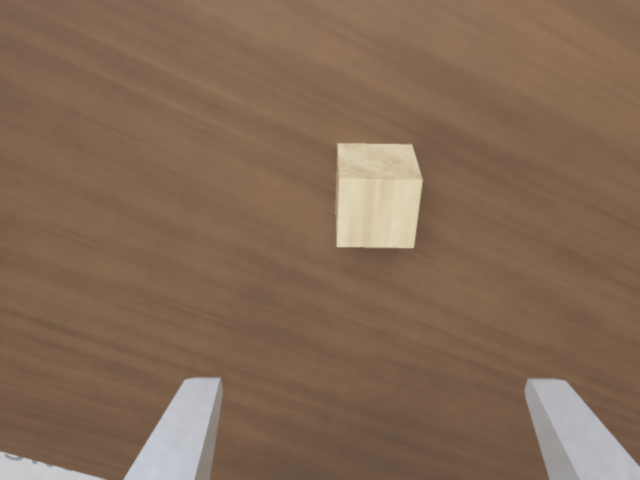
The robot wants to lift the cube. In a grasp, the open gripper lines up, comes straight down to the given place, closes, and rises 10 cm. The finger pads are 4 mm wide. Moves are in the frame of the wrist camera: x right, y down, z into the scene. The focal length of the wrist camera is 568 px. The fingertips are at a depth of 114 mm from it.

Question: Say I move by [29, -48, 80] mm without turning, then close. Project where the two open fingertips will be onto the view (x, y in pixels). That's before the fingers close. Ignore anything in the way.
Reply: [348, 184] and [527, 184]

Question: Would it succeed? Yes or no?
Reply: No

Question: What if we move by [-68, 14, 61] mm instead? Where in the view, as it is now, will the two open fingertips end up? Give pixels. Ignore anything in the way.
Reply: [35, 377] and [232, 377]
